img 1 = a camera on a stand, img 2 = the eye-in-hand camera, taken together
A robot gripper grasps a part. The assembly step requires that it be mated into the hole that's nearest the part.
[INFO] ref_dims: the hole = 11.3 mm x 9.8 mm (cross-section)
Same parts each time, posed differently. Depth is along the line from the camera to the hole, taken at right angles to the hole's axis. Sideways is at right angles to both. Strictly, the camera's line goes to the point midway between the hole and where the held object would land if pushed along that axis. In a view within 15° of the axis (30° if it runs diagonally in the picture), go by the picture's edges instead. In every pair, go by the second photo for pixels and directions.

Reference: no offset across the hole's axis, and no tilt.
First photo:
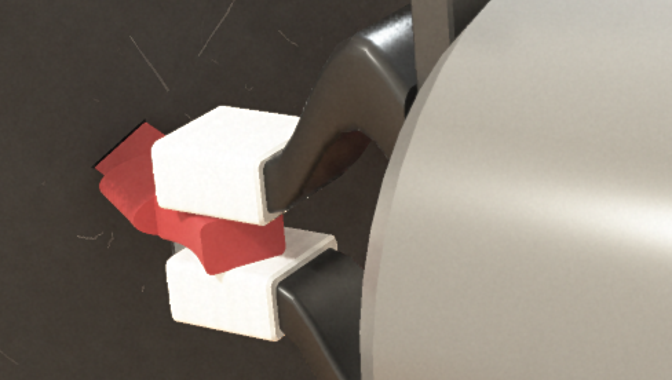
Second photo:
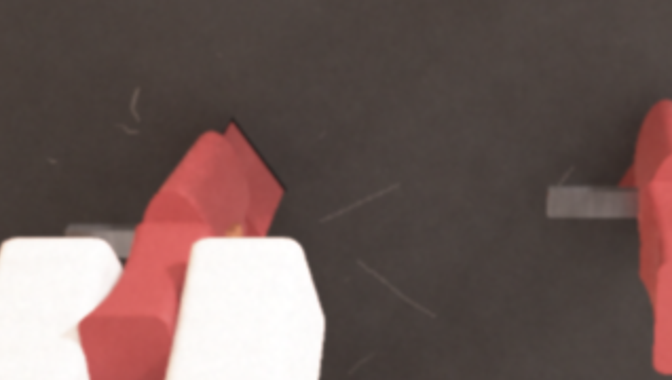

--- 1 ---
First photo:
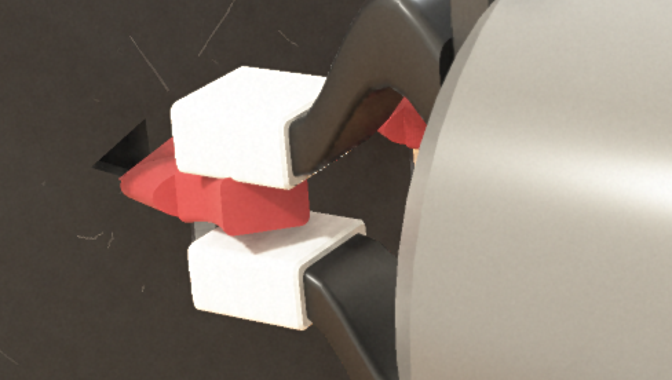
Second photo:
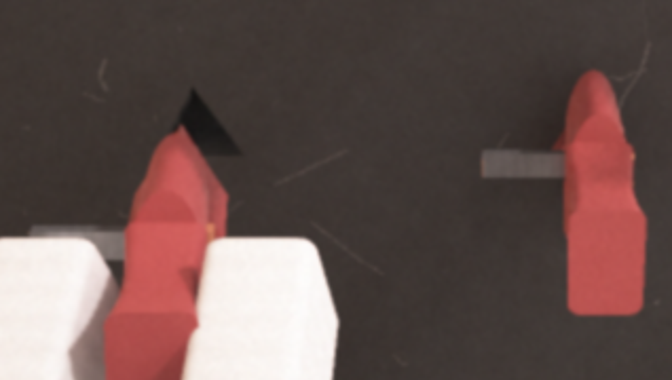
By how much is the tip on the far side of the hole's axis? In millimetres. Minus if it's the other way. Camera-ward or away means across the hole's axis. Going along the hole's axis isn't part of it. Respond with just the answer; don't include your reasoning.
-1.5

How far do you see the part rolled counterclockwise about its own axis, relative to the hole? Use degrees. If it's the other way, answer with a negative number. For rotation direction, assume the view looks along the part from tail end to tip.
-7

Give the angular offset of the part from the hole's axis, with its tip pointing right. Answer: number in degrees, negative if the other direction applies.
-10

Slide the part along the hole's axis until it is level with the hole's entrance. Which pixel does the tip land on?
(208, 126)

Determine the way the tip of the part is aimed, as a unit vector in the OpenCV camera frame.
[-0.21, -0.40, 0.90]

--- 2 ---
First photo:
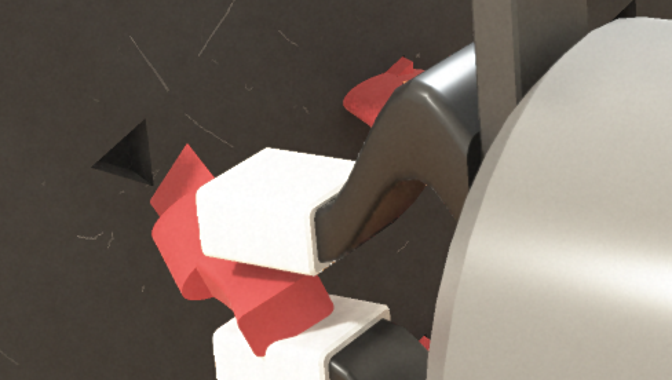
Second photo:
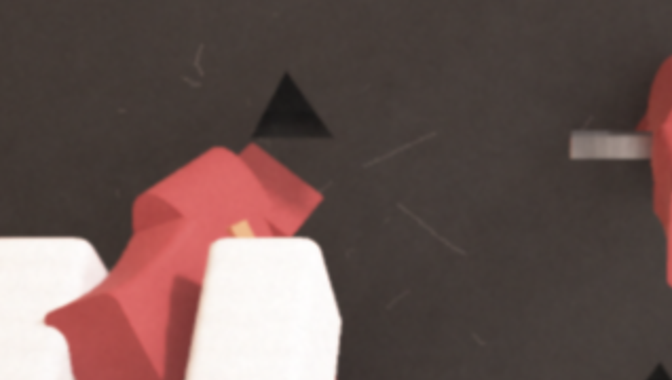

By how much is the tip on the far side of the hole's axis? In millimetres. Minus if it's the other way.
+0.9

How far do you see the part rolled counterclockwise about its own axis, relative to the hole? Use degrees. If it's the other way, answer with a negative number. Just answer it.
+23

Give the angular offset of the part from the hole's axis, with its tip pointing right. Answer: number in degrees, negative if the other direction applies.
+10

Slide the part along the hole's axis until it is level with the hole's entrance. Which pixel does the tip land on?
(300, 127)

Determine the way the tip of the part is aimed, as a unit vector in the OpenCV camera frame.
[0.15, -0.32, 0.94]
